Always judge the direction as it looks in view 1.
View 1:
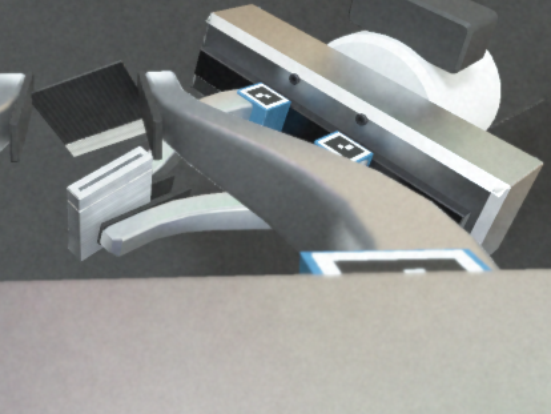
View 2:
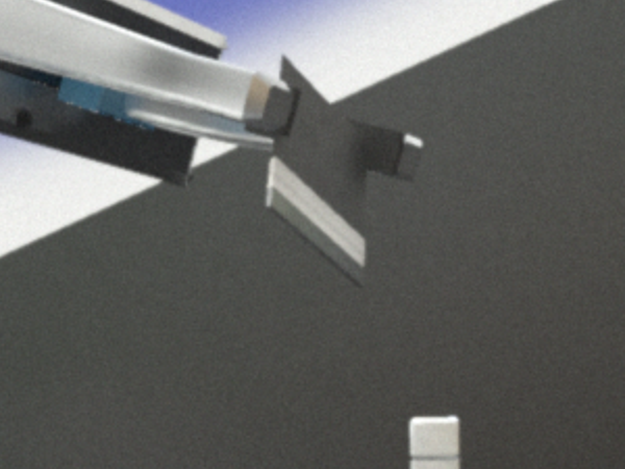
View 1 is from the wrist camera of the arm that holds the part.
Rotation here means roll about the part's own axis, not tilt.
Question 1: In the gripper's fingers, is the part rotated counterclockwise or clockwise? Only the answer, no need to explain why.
Counterclockwise
